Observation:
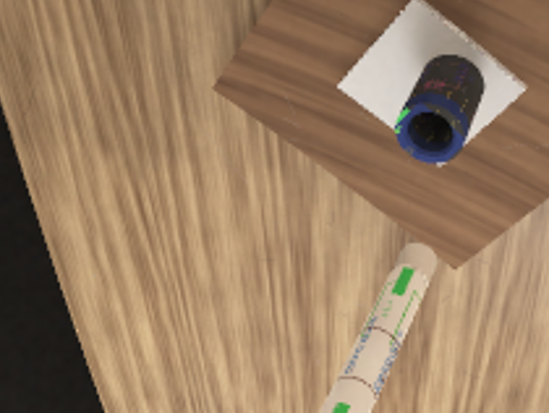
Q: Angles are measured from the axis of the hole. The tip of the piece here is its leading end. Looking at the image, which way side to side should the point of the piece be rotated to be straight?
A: Left
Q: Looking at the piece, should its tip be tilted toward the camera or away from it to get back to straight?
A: toward
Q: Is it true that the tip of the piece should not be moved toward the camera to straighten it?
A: No
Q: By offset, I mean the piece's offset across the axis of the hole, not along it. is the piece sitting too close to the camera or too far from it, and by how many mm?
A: too far from the camera, 15.4 mm
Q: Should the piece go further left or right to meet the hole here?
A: left
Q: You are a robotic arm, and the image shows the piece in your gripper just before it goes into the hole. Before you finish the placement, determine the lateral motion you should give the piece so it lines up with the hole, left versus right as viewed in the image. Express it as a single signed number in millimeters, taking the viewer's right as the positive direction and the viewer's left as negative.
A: -12.1 mm
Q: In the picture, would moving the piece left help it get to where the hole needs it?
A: Yes
